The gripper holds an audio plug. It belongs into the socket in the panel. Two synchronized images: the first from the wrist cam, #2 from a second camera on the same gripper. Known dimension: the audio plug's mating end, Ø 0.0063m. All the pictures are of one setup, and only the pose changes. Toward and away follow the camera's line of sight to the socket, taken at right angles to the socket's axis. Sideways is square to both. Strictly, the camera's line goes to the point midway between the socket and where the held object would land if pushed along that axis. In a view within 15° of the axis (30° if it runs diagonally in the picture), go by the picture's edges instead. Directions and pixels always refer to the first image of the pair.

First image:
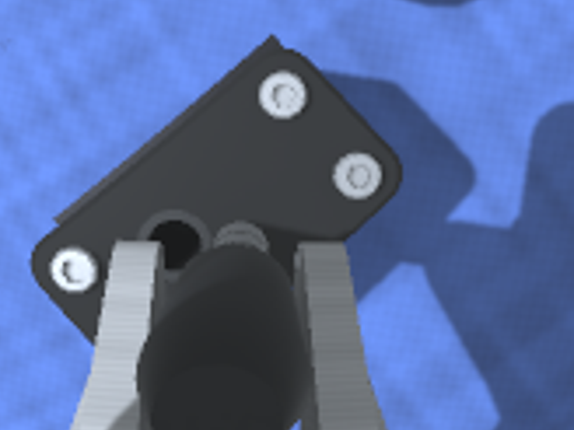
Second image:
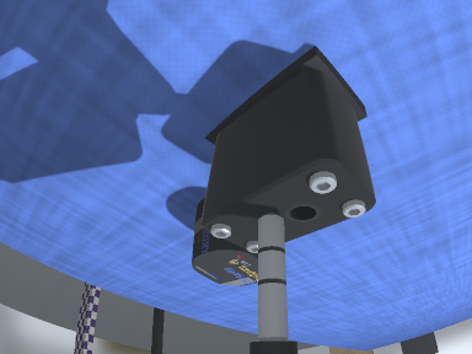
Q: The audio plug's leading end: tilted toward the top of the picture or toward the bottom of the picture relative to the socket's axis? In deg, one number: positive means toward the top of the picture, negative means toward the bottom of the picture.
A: -1

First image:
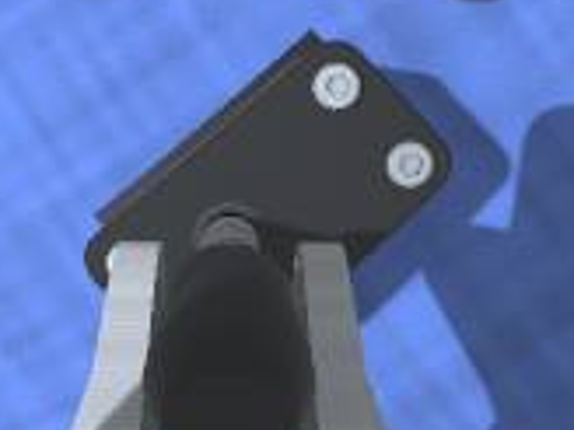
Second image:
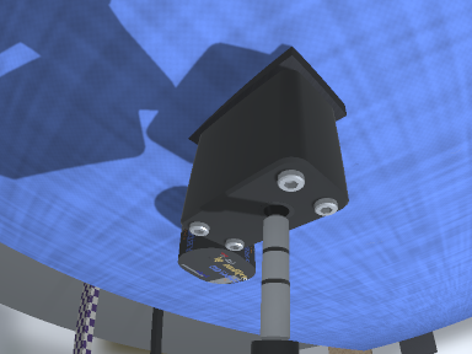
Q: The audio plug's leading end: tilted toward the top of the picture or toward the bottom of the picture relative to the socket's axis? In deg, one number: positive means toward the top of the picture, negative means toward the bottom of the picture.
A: 0

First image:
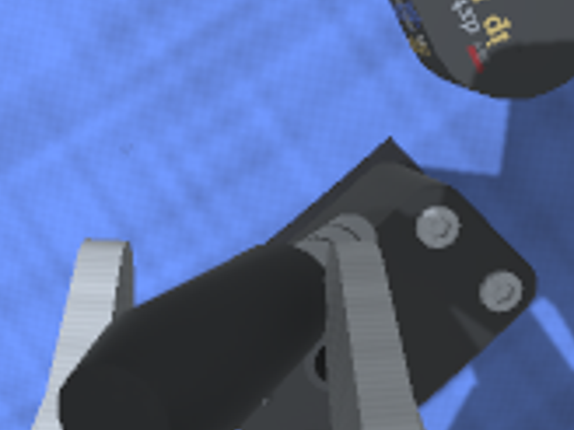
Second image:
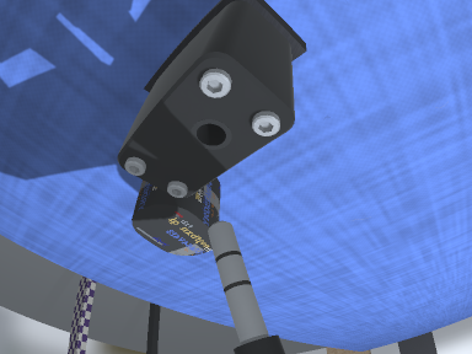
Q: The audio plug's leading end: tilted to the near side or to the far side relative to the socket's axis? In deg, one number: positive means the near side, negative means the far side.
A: -10

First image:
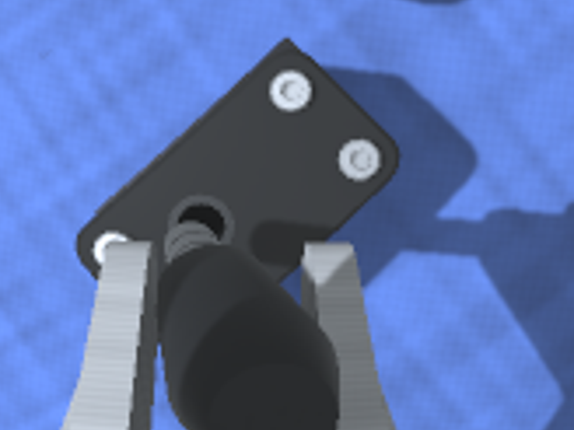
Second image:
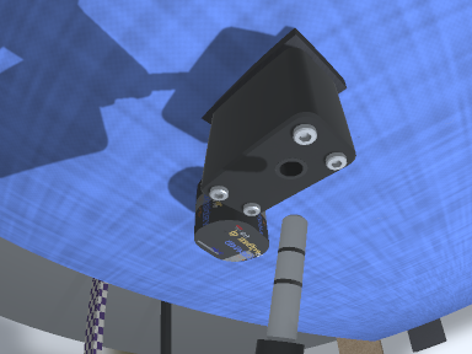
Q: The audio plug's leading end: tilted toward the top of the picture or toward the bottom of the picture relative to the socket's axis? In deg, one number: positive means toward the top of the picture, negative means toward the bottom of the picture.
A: -1
